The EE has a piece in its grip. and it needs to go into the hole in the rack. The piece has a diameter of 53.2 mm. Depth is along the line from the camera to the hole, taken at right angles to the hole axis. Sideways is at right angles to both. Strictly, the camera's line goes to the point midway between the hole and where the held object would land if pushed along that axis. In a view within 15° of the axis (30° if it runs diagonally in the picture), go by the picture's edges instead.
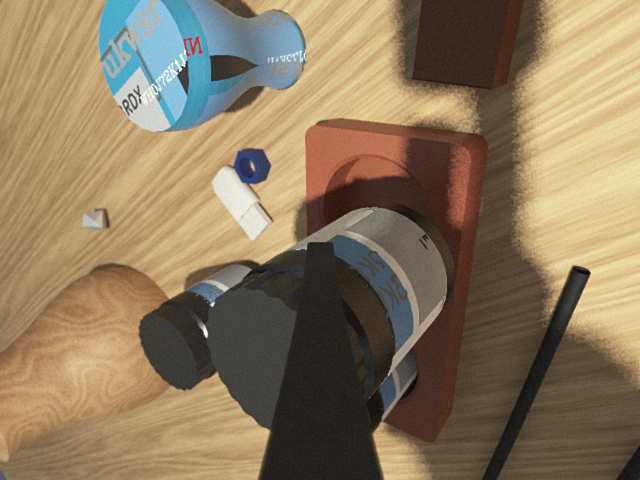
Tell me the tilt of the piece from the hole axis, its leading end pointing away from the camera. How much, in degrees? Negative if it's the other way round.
0.1
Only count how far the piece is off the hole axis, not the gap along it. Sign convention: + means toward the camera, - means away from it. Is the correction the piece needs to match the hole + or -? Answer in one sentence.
The correction is -.
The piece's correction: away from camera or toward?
Away from the camera.
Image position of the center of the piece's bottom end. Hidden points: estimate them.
(392, 262)
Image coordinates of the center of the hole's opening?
(372, 219)
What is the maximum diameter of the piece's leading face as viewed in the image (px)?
122 px
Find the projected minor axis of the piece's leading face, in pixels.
98 px
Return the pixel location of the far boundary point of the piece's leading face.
(355, 288)
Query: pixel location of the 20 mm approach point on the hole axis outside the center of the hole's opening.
(350, 233)
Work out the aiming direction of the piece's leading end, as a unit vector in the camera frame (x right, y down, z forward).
[0.56, -0.35, 0.75]
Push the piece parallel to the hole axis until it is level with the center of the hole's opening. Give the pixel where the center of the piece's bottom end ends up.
(424, 236)
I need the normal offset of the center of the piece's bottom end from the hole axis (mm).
27.1 mm
